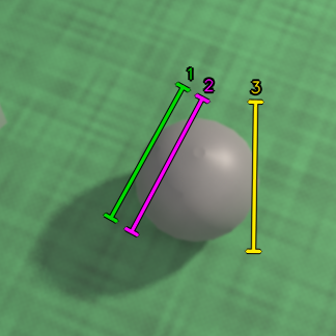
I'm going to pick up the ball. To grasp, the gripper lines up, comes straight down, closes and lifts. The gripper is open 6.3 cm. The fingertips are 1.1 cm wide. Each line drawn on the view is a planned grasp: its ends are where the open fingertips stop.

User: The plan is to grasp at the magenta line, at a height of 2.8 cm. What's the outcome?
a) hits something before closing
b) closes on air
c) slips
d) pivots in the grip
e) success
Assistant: e
